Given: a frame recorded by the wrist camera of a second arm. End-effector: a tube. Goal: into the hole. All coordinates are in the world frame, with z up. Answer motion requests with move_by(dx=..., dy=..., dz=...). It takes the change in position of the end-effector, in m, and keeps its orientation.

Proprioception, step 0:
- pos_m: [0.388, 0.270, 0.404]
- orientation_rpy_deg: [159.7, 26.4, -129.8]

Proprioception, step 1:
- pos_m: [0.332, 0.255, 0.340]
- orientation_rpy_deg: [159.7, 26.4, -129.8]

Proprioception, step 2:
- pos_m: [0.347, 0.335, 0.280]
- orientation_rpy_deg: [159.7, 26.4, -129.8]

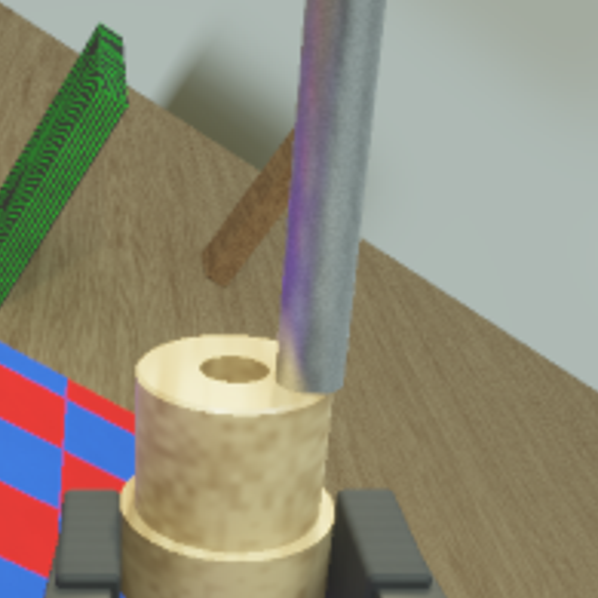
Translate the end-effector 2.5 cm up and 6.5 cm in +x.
move_by(dx=0.065, dy=0.000, dz=0.025)

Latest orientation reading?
[159.7, 26.4, -129.8]

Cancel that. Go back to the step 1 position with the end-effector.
move_by(dx=-0.015, dy=-0.080, dz=0.060)
